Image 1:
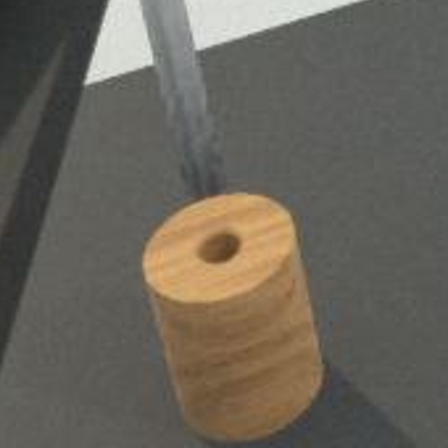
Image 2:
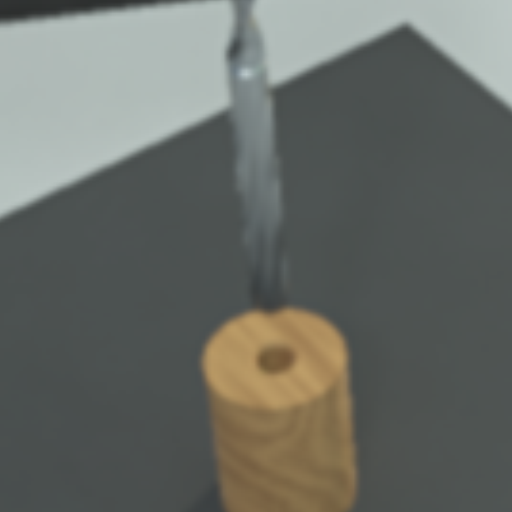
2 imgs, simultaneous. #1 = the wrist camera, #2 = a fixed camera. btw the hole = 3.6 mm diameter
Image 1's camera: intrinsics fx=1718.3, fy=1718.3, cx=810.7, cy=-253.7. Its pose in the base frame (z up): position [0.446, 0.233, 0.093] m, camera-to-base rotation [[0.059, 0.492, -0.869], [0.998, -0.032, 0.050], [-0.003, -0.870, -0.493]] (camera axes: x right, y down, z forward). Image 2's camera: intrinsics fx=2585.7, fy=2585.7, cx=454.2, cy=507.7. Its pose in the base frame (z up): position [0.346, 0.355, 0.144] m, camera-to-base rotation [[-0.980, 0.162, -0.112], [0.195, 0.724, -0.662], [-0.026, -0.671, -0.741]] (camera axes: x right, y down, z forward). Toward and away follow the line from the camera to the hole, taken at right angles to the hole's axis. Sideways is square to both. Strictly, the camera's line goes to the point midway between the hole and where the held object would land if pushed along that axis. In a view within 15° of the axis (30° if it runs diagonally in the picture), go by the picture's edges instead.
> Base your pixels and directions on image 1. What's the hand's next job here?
It's lined up and straight, so push it straight in.
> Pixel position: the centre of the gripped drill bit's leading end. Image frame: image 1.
(206, 189)
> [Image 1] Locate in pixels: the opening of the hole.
(219, 246)
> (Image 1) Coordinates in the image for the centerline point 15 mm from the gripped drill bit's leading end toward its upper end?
(174, 51)
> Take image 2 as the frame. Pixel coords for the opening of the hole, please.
(274, 357)
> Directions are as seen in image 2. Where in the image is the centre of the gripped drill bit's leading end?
(270, 304)
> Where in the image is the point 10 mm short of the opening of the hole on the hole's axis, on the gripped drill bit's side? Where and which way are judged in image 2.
(265, 276)
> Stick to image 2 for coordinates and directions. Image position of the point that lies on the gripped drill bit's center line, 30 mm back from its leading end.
(243, 29)
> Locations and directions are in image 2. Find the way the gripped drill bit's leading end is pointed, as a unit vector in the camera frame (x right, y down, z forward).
[0.02, 0.67, 0.74]
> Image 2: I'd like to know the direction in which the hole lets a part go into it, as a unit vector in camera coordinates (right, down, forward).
[0.03, 0.67, 0.74]
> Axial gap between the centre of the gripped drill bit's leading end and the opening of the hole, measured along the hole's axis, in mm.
6.6 mm
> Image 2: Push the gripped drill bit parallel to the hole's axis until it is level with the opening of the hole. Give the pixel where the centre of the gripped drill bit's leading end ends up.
(276, 357)
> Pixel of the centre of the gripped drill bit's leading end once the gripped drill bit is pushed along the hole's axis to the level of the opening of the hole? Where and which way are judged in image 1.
(220, 244)
